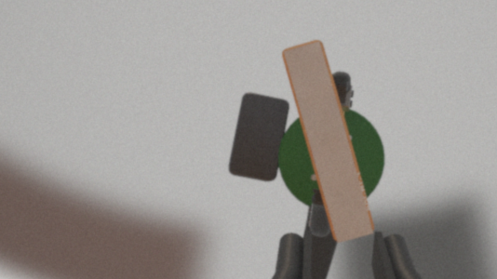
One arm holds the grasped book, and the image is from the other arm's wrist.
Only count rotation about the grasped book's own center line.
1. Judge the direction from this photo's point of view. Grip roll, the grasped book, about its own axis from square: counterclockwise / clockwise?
Counterclockwise
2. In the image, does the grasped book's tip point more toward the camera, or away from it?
Toward
